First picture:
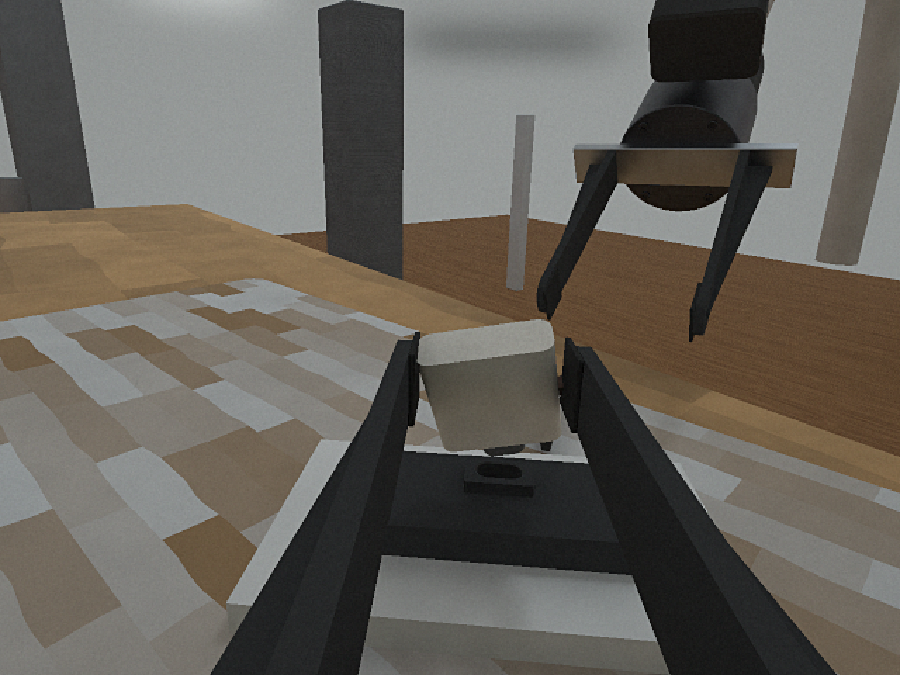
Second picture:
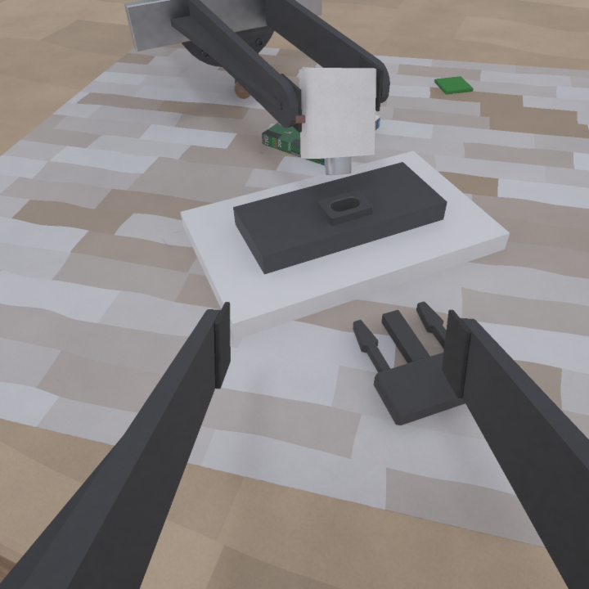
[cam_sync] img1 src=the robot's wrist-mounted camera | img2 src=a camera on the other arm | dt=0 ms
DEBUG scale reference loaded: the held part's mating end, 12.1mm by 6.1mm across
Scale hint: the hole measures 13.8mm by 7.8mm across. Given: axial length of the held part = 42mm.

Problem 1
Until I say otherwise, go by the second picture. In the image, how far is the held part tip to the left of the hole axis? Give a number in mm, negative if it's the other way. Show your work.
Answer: Tip at (338,174), hole at (345,203)
Gap along the axis ≈ 11.7 mm
Pushed straight in, it lands at (337,196)
Its miss has a component of 8.2 px to the left
Scale that way ≈ 2.27 px/mm
Offset = 8.2 / 2.27 = 3.6 mm
Answer: +3.6
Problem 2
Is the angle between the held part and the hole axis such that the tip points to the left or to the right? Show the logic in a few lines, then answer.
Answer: Tip at (338,174)
30 mm back along its center line: (338,99)
If it were straight, that would be at (340,107)
The difference has a component of 3.3 px to the left
At about 2.5 px/mm, that's 3.3 / 2.5 = 1.3 mm
Its upper end leans asin(1.3 / 30) = 2° that way, so its tip points to the right
Answer: Right
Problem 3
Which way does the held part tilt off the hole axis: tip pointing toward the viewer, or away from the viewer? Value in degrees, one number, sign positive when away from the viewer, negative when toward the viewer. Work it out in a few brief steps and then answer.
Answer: If it were straight, the held part would be seen about 58° from end-on
It's seen about 84° from end-on
Its upper end leans 84 - 58 = 26° away from the viewer, so its tip points toward the viewer
Answer: -26
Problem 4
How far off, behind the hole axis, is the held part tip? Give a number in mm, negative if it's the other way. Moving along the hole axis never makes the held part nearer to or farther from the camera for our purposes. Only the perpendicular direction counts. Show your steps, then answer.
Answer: The second picture: tip at (338,174), hole at (345,203)
The first picture: tip at (504,446), hole at (499,469)
Let g be the gap along the axis, d the offset away from the second picture's camera, and s the offset to the right in the second picture
s ≈ -3.6 mm
In the second picture it looks 12.5 mm out along the axis: 0.82 g + 0.58 d + 0.01 s = 12.5
In the first picture it looks 6.5 mm out along the axis: 0.85 g - 0.48 d + 0.24 s = 6.5
Solving: g = 11.6 mm, d = 5.2 mm
Answer: +5.2
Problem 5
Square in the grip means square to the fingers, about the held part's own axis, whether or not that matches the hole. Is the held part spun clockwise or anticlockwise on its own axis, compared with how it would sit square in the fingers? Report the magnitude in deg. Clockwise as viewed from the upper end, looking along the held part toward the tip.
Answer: Anticlockwise, 2°
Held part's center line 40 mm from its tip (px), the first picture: (484,346)
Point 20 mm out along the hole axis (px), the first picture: (502,409)
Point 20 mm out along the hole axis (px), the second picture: (347,163)
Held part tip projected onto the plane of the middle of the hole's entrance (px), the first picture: (501,482)
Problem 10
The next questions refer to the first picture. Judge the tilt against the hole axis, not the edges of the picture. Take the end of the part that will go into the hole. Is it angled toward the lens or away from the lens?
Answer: Away from the lens
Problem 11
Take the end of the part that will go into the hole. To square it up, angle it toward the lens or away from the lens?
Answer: Toward the lens
